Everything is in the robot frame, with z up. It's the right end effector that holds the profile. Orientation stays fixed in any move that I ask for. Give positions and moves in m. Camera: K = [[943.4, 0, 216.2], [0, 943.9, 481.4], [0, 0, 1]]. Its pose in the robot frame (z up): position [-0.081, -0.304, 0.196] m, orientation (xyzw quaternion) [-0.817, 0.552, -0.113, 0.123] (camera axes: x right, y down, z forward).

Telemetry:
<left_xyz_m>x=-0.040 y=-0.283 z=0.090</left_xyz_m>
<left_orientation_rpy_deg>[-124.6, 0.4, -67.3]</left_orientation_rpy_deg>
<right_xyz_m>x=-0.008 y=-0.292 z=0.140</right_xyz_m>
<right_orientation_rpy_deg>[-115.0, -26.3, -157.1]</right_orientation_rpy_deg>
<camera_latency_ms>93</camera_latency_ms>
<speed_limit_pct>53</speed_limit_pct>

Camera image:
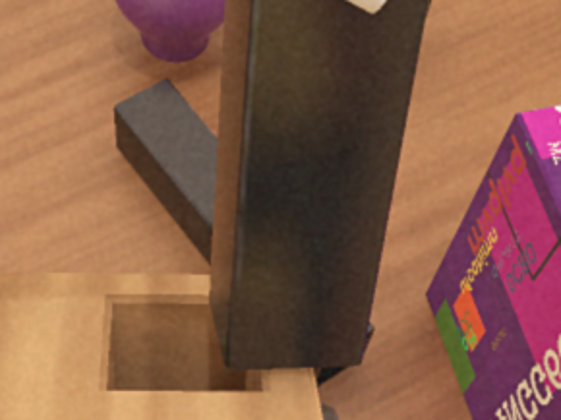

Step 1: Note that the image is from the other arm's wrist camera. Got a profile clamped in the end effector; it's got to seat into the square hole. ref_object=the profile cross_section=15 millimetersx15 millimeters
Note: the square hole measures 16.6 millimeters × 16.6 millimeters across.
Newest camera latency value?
93 ms
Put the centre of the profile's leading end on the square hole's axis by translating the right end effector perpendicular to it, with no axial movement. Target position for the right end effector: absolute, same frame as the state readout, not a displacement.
x=-0.013 y=-0.282 z=0.140
